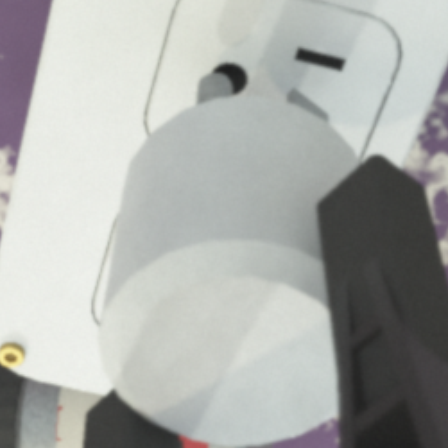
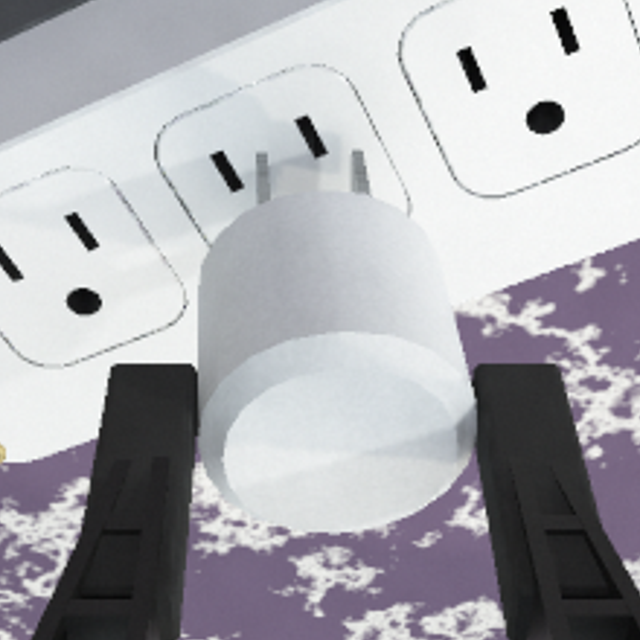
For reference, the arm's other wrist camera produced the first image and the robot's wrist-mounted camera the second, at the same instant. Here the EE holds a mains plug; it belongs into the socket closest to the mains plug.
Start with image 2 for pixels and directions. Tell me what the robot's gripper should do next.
Tilt the mains plug's tail end 2° left, pivoting on its tip. Turn it 25° counterclockwise, as seen from its tail end. Move the mains plug 0.31 cm left and 0.14 cm toward the camera. Then slide it straight in.
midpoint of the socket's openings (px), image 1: (270, 89)
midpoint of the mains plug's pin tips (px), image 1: (247, 110)
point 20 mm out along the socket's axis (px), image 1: (270, 170)
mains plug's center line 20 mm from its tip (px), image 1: (243, 199)
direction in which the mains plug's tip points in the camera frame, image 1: [0.05, -0.61, 0.79]
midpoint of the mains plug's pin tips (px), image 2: (308, 202)
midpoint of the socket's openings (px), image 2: (285, 182)
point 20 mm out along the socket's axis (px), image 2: (287, 270)
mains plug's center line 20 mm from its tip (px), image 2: (319, 290)
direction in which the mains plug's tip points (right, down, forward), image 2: [-0.06, -0.60, 0.80]
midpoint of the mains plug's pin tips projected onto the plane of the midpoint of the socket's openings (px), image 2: (308, 190)
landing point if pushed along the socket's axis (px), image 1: (248, 99)
